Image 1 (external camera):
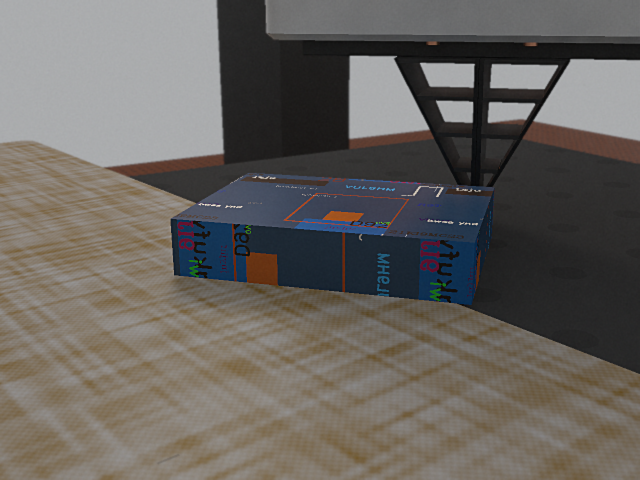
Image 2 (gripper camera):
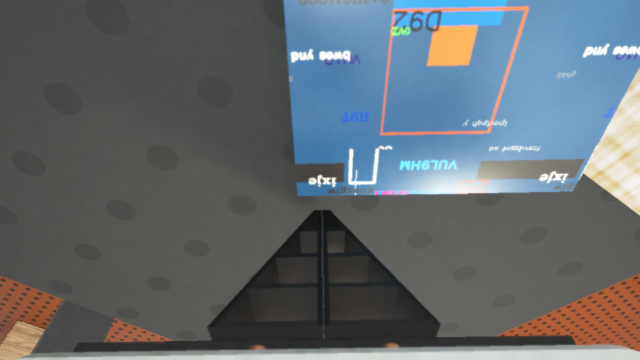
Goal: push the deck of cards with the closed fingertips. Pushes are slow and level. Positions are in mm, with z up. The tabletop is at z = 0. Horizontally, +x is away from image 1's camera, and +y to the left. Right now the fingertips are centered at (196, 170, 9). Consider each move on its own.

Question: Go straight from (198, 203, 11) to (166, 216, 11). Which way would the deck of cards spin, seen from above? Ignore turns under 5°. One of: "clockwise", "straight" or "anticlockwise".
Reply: straight

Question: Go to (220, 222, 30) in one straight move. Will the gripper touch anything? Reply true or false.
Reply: false

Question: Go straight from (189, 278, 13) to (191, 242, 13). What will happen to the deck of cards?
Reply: It slides, and turns clockwise by about 15° (seen from above).

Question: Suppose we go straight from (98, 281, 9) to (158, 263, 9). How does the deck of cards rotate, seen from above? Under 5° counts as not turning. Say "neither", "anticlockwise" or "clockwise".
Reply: clockwise

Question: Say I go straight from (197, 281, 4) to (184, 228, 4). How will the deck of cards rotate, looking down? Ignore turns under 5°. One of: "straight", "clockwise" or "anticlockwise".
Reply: clockwise

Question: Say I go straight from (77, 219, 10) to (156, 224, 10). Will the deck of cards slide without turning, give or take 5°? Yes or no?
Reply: Yes
